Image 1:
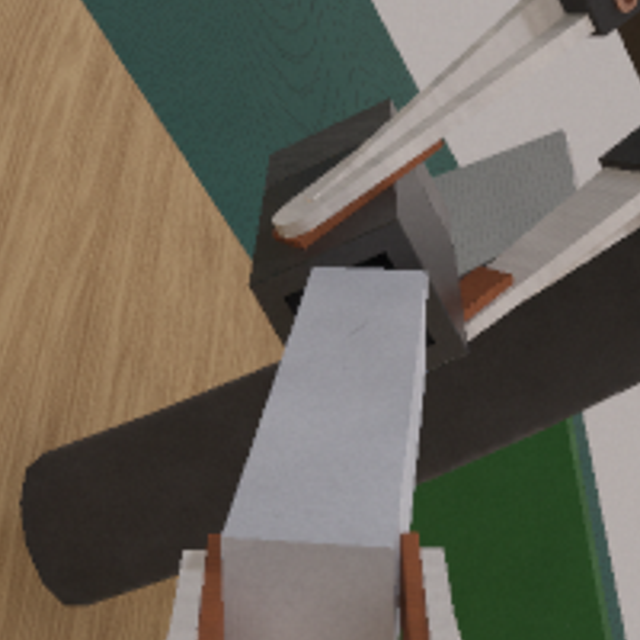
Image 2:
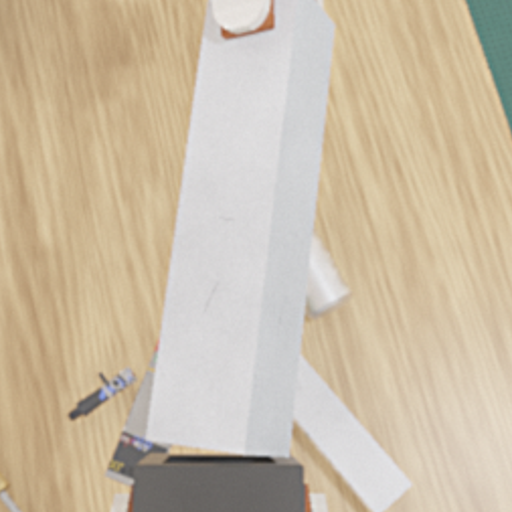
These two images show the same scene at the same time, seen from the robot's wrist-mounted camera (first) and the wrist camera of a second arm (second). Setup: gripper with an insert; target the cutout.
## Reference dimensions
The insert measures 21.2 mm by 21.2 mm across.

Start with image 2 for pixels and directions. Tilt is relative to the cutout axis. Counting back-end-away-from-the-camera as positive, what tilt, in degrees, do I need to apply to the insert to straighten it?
-2 degrees

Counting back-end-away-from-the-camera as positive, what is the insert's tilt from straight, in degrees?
2 degrees

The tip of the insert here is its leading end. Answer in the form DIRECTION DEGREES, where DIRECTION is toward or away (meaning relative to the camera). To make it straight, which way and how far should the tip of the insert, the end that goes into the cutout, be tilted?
away 2

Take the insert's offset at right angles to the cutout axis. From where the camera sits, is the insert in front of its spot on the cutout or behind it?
in front

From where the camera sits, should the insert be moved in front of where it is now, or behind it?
behind

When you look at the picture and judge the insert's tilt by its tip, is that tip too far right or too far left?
The tip is too far left.

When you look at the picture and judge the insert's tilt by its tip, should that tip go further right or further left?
The tip should go further right.
